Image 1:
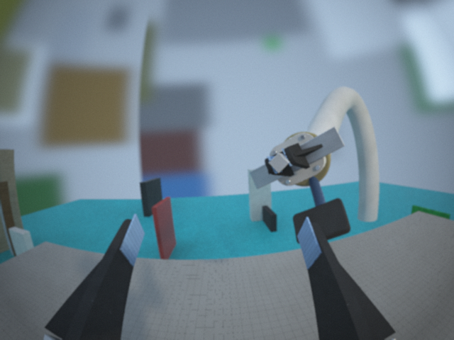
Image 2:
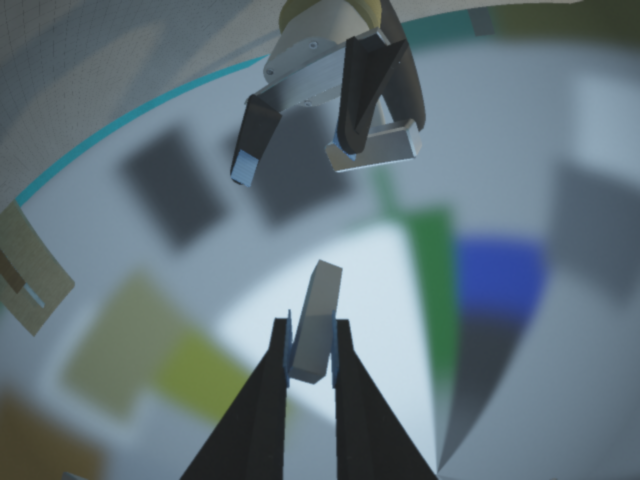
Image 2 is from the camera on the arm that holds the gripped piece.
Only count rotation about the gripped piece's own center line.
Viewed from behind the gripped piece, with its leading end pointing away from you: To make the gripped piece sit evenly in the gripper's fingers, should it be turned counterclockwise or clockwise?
Counterclockwise
